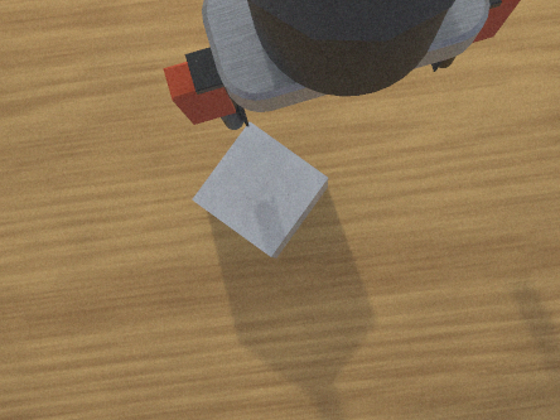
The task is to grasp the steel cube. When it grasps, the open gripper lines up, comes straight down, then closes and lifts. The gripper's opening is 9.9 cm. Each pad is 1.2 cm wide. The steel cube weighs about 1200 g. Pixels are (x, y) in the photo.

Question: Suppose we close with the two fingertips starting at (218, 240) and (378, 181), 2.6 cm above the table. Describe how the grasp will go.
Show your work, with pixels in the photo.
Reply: Way in: clear.
The fingers overlap it by 2.8 cm from their tips.
They meet a corner or a slope.
That's too steep for friction to hold.
Answer: It slips out as the fingers close.
